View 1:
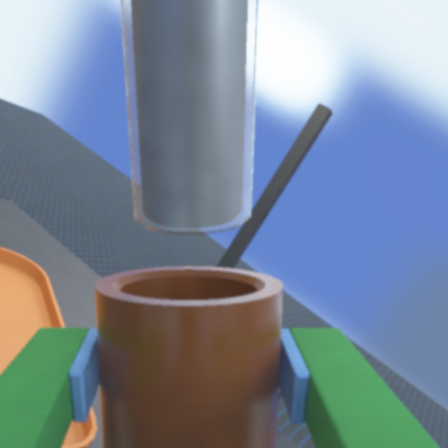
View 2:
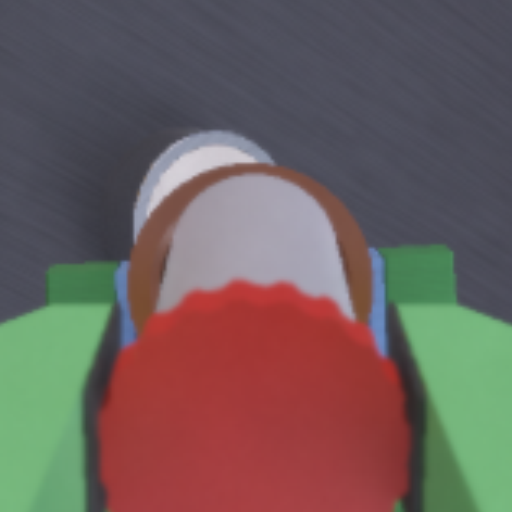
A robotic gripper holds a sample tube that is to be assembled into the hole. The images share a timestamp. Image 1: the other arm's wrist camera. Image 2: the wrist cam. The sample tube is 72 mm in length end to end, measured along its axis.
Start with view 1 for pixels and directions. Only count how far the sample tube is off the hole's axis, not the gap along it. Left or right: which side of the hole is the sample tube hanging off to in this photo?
right
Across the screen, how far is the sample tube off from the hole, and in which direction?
1 mm to the right
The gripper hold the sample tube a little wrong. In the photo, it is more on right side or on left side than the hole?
Right side
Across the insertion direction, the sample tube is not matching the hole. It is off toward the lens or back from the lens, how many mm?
Back from the lens, 5 mm.
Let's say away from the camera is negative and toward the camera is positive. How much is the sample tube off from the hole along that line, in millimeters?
-5 mm
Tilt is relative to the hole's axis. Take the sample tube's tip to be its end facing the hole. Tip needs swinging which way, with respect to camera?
Toward the camera.
